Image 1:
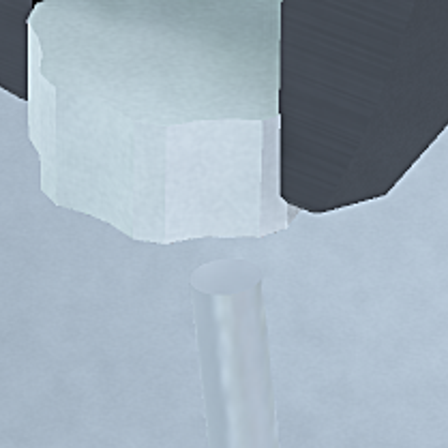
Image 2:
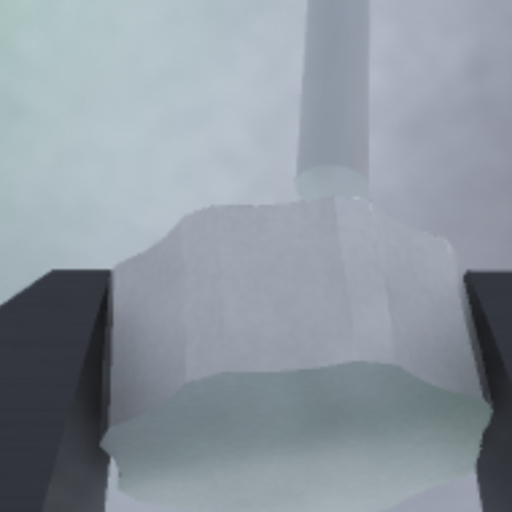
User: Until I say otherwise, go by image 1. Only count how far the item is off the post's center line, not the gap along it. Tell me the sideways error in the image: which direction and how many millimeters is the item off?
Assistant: Left, 3 mm

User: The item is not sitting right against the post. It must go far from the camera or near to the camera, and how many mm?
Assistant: Near to the camera, by 4 mm.

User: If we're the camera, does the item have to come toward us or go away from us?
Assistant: toward us

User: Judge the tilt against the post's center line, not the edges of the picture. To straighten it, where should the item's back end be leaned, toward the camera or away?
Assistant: It should be leaned away from the camera.

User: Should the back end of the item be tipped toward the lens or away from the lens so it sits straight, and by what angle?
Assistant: Away from the lens, 6°

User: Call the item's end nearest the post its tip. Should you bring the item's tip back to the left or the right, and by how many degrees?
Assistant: The right, 6°

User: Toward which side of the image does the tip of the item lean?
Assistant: Left

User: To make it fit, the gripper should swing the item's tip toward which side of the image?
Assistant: Right
